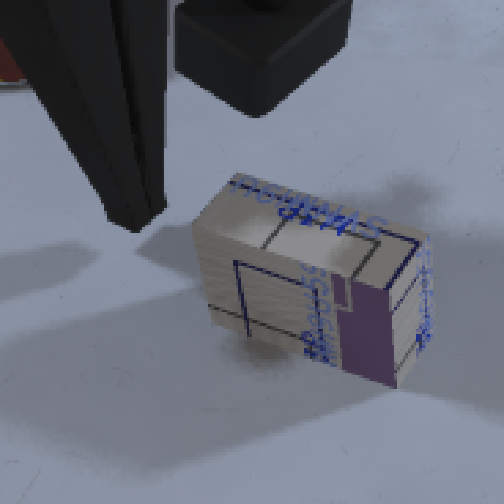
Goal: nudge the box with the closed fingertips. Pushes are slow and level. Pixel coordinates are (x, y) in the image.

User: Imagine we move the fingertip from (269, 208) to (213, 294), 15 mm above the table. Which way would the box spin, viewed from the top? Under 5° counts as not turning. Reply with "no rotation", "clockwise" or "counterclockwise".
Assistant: counterclockwise

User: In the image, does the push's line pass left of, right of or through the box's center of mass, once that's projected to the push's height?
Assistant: Left of it

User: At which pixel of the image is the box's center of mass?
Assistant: (316, 280)
